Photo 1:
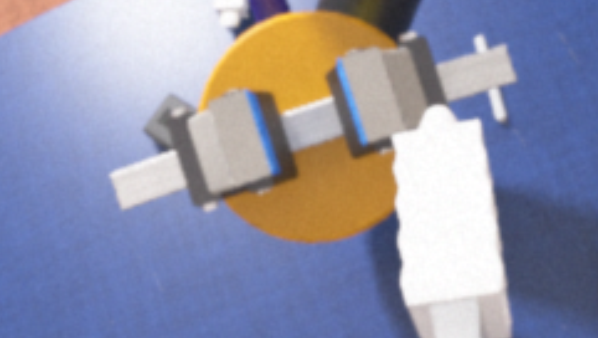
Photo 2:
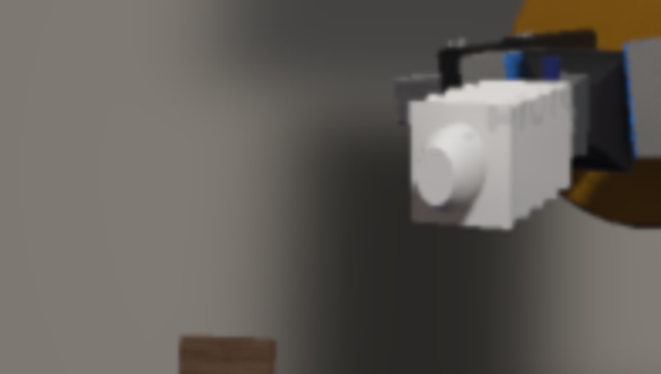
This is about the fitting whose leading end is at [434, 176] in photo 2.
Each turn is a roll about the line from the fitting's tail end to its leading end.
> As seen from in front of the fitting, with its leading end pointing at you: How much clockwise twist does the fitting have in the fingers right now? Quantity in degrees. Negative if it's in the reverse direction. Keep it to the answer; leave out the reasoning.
6

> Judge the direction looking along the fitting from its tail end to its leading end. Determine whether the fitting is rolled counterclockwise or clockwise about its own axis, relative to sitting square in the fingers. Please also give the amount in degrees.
Counterclockwise, 6°

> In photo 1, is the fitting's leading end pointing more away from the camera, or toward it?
Away

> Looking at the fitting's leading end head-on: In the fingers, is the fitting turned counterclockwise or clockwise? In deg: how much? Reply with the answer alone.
Clockwise, 6°
